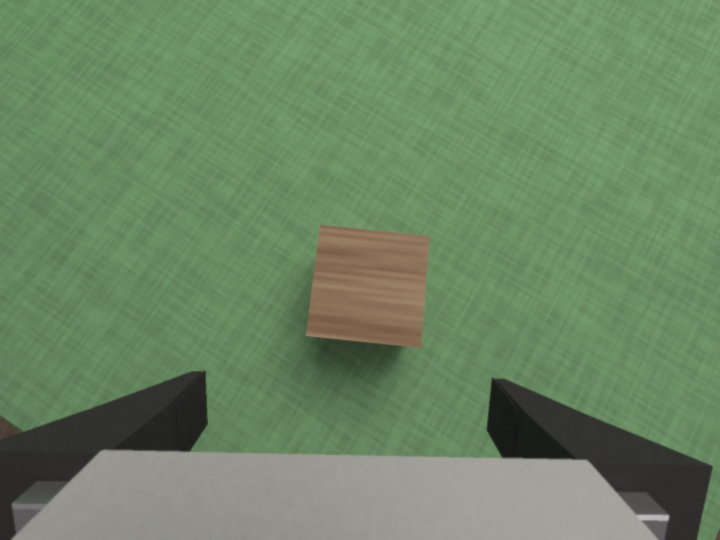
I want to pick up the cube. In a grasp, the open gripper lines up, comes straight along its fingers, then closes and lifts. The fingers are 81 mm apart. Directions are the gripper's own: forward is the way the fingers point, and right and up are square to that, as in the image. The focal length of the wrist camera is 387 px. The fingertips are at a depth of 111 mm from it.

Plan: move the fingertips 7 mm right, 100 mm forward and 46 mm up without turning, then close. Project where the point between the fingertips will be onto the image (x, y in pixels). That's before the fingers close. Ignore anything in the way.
(368, 222)

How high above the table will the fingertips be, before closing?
53 mm

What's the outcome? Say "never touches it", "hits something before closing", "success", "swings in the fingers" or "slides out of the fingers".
success

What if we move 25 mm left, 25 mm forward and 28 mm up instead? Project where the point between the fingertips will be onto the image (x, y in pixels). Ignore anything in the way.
(277, 283)

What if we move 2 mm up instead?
(349, 394)
